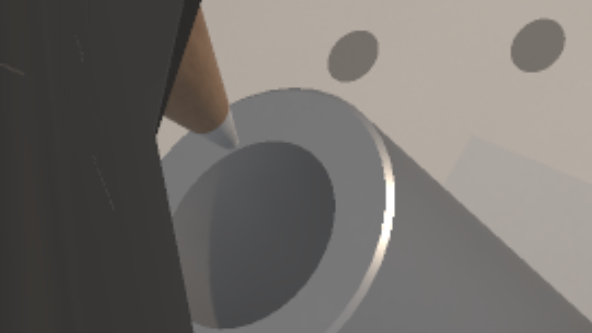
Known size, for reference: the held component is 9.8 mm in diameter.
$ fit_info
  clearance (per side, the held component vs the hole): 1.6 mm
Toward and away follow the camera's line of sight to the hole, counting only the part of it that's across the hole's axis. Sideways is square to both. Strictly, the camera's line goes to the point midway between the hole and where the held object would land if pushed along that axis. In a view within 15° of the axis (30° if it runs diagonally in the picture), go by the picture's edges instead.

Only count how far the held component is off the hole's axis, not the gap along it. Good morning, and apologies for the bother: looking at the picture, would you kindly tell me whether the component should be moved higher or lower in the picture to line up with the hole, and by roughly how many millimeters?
Lower, by 3.7 mm

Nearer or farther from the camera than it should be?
nearer

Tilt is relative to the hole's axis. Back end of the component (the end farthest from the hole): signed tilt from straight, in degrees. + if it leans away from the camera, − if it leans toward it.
-11°
